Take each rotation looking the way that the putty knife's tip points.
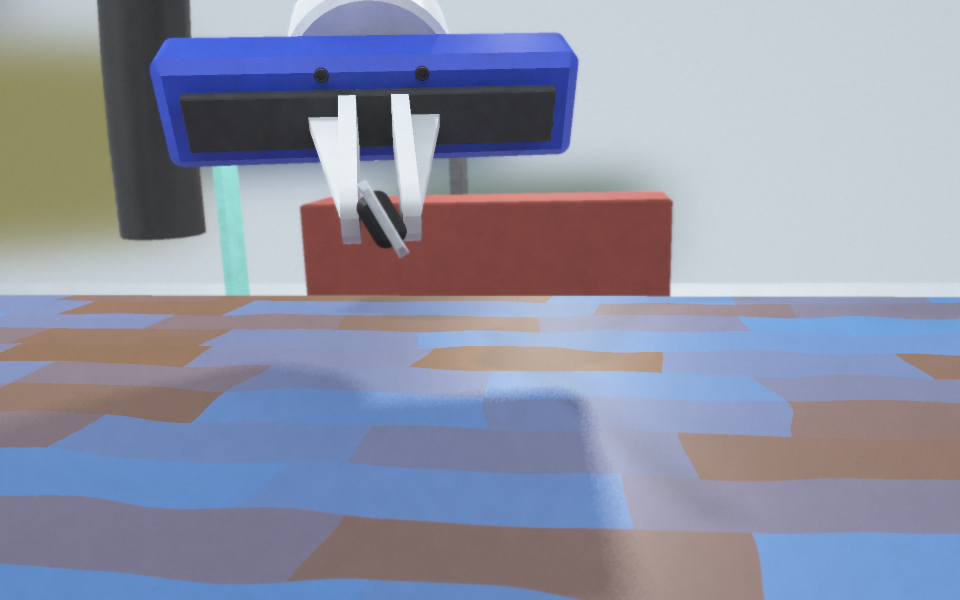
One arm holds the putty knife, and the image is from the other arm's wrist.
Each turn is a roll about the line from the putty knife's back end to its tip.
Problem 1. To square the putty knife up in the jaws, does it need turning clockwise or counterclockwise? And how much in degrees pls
counterclockwise, 28°
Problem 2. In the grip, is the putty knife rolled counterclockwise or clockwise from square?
clockwise
